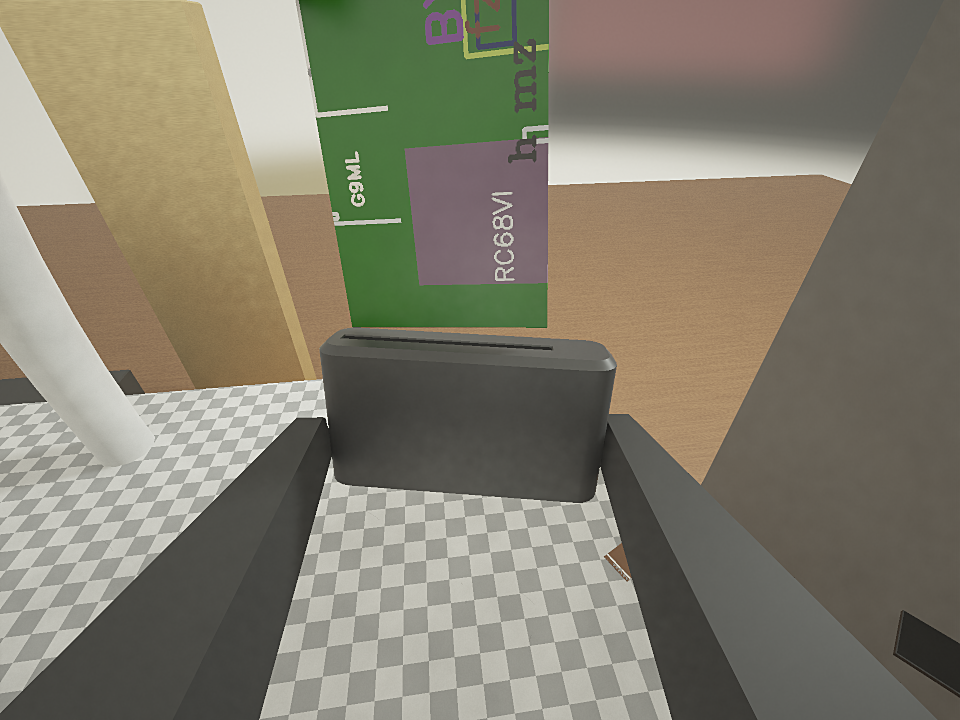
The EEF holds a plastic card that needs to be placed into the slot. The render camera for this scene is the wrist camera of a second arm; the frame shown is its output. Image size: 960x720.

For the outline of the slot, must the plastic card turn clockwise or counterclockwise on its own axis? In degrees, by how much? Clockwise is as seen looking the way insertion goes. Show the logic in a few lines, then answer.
Across its tip, its midline runs from [357, 327] to [542, 327]
Matched to the slot, that would run from [353, 330] to [541, 324]
So it's rolled about 6° clockwise
Answer: counterclockwise, 6°

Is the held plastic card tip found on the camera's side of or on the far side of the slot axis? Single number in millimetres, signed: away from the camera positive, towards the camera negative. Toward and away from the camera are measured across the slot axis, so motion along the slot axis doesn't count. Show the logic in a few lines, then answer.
Tip at [445, 327], slot at [446, 342]
Gap along the axis ≈ 3.3 mm
Pushed straight in, it lands at [445, 338]
Its miss has a component of 3.3 px away from the camera
Scale that way ≈ 1.24 px/mm
Offset = 3.3 / 1.24 = 2.7 mm
Answer: 2.7

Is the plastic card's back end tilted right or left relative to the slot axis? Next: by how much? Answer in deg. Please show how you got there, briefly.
Tip at [445, 327]
50 mm back along its center line: [427, 115]
If it were straight, that would be at [446, 114]
The difference has a component of 19.4 px left
At about 4.47 px/mm, that's 19.4 / 4.47 = 4.3 mm
Its back end leans asin(4.3 / 50) = 5° that way, so its tip points right
Answer: left, 5°

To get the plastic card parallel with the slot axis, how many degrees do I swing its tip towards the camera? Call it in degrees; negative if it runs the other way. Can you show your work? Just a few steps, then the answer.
Tip at [445, 327]
50 mm back along its center line: [427, 115]
If it were straight, that would be at [446, 114]
The difference has a component of 0.5 px away from the camera
At about 0.71 px/mm, that's 0.5 / 0.71 = 0.7 mm
Its back end leans asin(0.7 / 50) = 1° that way, so its tip points towards the camera
Answer: -1

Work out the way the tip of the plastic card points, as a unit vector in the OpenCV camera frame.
[0.05, 0.93, 0.37]

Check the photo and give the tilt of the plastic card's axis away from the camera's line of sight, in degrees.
73°

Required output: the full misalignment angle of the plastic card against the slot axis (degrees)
5°
